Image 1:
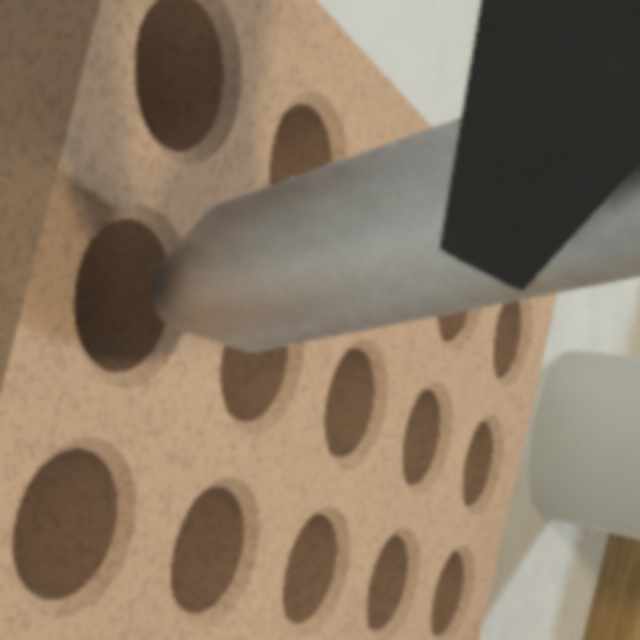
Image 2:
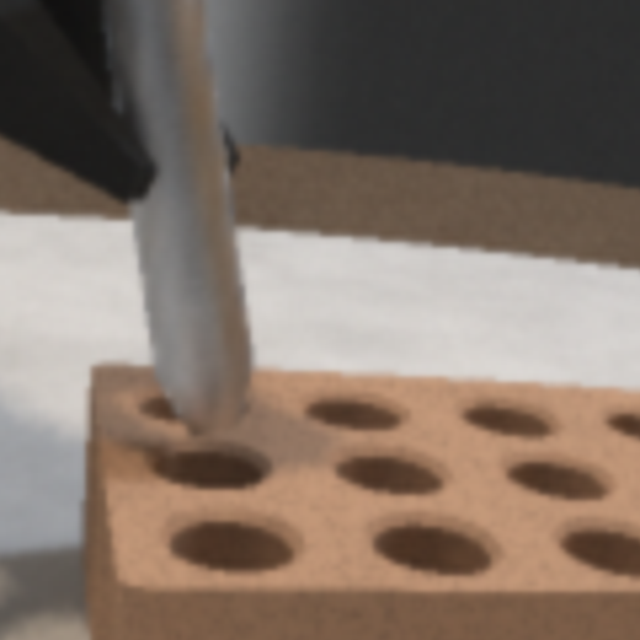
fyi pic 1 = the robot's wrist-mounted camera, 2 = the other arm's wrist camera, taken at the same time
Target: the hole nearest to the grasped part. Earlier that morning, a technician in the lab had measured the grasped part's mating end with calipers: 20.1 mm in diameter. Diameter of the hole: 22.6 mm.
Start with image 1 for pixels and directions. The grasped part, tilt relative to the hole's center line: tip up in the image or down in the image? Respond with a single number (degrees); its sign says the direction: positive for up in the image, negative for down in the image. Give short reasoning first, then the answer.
Tip at (178, 294)
30 mm back along its center line: (360, 244)
If it were straight, that would be at (378, 311)
The difference has a component of 64.6 px up in the image
At about 8.49 px/mm, that's 64.6 / 8.49 = 7.6 mm
Its back end leans asin(7.6 / 30) = 15° that way, so its tip points down in the image
Final answer: -15
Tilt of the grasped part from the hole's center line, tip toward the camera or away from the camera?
Away
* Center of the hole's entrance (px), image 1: (135, 297)
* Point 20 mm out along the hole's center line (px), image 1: (253, 308)
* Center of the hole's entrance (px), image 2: (208, 463)
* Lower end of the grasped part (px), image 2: (213, 428)
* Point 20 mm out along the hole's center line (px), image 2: (216, 369)
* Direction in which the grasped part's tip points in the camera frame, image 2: [0.13, 0.95, 0.29]
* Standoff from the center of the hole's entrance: 7.0 mm
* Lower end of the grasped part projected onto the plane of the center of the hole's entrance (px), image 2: (210, 461)
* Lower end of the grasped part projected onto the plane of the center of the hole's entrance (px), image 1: (139, 291)
